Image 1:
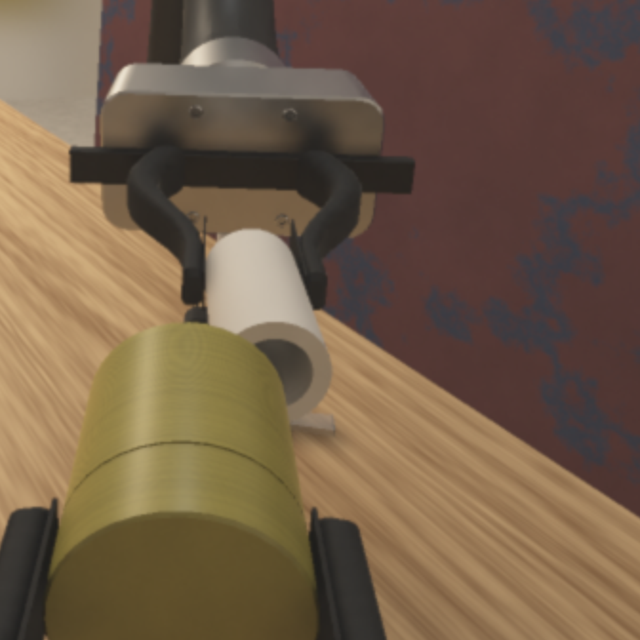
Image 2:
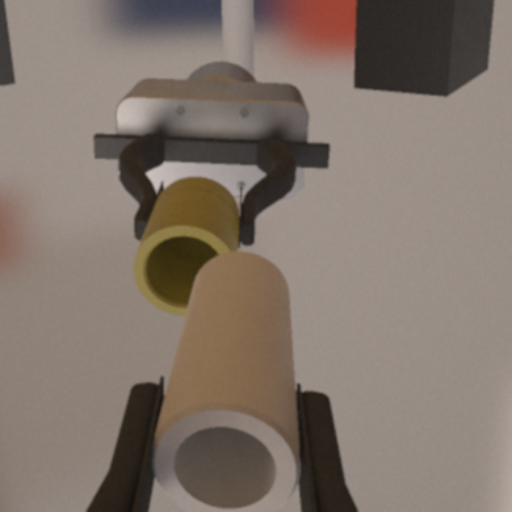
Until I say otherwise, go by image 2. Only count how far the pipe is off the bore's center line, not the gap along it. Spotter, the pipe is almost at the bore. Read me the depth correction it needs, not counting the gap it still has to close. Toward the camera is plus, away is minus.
-15 mm

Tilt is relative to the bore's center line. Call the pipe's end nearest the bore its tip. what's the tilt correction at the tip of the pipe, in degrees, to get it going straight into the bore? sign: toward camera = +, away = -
+2.1°

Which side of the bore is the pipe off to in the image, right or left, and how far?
Right, 17 mm

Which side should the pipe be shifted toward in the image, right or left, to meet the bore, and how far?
Left, 17 mm

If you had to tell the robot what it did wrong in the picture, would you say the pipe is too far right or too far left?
I'd say it's too far right.

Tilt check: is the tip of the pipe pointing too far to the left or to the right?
right

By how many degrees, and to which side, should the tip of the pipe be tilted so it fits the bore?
2.4° to the left
